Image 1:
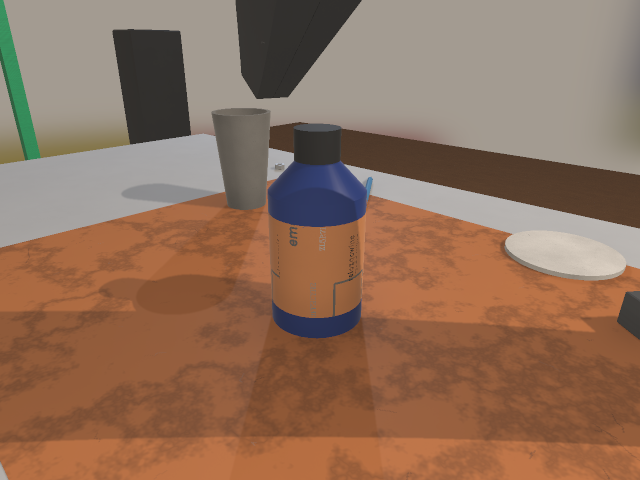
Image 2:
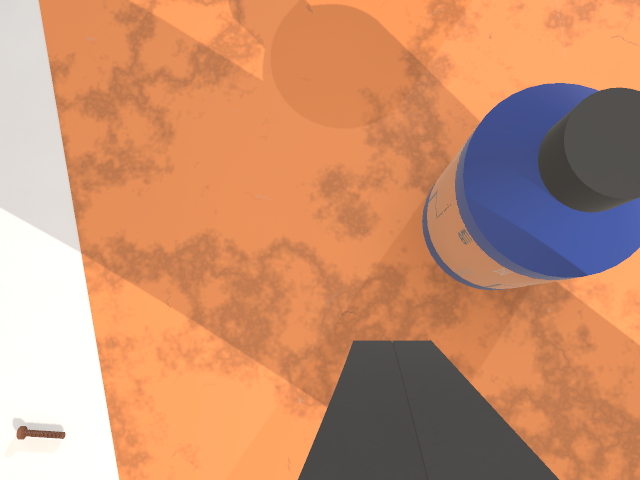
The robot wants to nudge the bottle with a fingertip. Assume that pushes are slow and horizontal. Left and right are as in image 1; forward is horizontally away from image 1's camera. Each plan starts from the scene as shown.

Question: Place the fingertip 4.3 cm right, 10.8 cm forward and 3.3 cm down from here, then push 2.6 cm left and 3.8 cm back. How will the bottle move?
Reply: It starts to tip over.

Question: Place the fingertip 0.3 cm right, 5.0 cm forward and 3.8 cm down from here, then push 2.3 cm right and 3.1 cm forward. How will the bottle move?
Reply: It starts to tip over.
